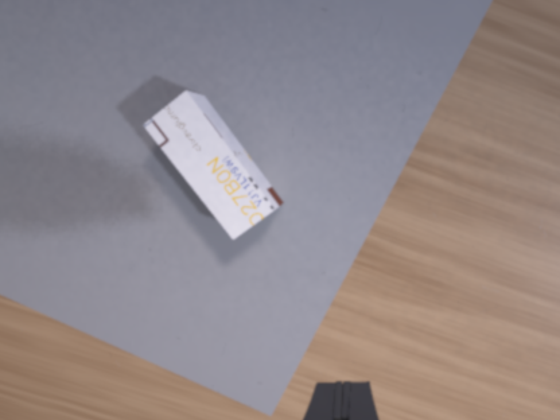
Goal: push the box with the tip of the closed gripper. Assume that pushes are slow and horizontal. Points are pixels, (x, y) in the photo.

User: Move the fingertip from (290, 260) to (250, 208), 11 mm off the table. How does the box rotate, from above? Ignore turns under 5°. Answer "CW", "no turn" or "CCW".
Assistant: no turn
